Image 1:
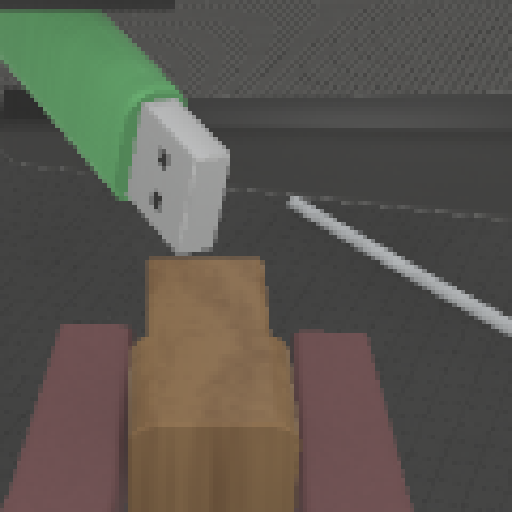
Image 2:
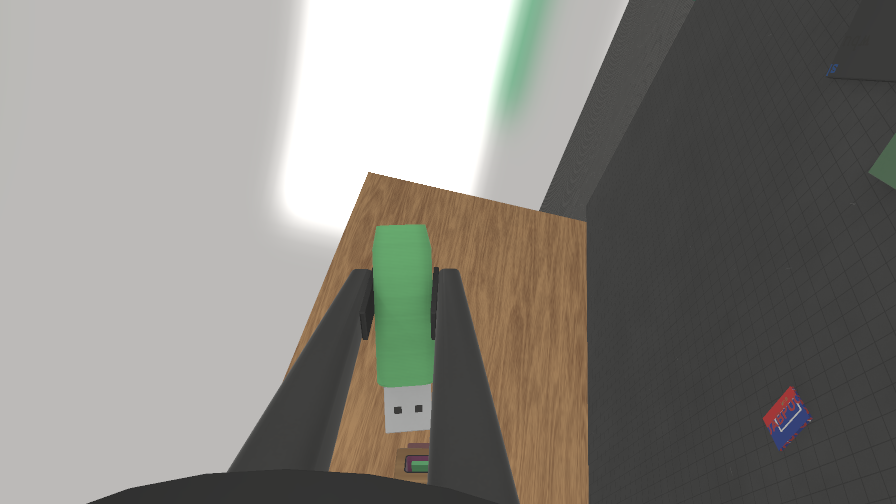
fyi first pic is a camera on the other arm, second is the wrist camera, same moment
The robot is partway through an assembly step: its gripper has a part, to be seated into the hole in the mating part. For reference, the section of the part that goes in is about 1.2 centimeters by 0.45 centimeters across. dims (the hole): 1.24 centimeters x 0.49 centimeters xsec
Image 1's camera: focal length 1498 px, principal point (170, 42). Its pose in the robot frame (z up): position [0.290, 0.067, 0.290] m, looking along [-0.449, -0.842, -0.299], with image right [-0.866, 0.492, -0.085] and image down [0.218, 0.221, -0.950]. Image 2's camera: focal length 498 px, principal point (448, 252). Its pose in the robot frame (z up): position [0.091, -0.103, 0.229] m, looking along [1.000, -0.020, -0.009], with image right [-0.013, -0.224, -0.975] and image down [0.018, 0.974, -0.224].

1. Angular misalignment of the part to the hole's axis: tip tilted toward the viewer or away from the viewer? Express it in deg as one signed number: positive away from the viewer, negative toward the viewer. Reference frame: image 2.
-28
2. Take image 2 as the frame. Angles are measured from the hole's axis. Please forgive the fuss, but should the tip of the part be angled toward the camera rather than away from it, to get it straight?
No
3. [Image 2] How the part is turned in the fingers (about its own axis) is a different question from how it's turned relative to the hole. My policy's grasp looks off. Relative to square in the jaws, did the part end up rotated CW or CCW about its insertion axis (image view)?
CCW
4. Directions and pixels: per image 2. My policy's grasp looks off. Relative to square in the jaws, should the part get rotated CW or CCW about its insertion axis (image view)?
CW
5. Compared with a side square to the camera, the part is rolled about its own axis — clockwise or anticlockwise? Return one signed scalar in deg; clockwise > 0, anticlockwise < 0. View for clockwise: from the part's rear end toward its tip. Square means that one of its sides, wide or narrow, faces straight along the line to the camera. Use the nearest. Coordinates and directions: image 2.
-2
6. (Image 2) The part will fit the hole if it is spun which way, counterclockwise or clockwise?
clockwise
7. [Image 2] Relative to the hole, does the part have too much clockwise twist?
No.
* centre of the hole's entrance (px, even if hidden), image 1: (203, 330)
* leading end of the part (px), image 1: (205, 206)
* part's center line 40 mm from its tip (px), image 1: (43, 29)
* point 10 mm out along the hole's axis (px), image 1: (200, 266)
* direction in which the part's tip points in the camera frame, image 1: [0.48, 0.47, -0.74]
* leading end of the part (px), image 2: (408, 428)
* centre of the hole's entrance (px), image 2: (428, 463)
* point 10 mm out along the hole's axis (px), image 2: (427, 437)
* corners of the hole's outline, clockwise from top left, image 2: (406, 456), (451, 456), (451, 471), (405, 471)
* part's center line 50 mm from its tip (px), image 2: (401, 235)
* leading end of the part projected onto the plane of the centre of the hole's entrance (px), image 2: (411, 465)
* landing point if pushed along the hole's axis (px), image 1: (209, 291)
